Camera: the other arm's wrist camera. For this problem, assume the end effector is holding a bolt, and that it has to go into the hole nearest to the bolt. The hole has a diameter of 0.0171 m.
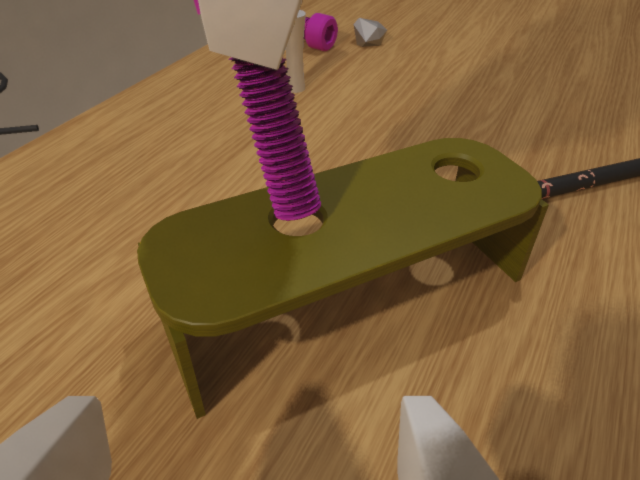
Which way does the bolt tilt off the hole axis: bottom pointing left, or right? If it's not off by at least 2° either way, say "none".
right

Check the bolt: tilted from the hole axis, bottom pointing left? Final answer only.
no

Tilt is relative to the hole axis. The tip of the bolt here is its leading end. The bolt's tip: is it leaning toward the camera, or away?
toward

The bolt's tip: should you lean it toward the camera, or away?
away

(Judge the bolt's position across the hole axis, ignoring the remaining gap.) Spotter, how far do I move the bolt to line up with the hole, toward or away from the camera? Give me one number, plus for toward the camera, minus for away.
-1.6 mm

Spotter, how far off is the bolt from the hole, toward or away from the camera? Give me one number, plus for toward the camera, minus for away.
+1.6 mm

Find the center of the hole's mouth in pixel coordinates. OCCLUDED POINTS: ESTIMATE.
[297, 216]

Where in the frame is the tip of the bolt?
[298, 210]

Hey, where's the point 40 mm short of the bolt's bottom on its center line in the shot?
[265, 87]

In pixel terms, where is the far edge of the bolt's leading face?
[299, 201]

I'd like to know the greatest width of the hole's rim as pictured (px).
52 px

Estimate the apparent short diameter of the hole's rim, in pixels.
32 px

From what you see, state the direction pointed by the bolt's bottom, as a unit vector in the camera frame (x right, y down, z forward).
[0.22, 0.86, 0.45]

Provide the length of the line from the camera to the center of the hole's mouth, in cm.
17.3 cm

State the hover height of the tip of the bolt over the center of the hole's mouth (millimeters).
3.8 mm

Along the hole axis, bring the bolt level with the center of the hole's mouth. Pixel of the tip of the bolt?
[298, 219]

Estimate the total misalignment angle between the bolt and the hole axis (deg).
18.8°
